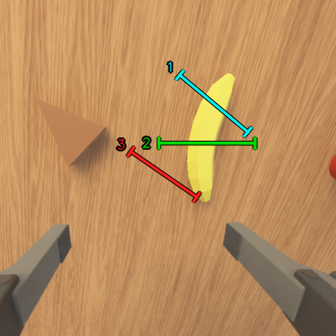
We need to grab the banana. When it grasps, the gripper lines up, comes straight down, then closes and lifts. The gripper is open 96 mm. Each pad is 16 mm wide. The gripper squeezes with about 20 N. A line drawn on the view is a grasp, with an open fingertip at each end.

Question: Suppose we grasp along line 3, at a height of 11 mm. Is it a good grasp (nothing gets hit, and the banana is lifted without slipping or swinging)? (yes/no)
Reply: no
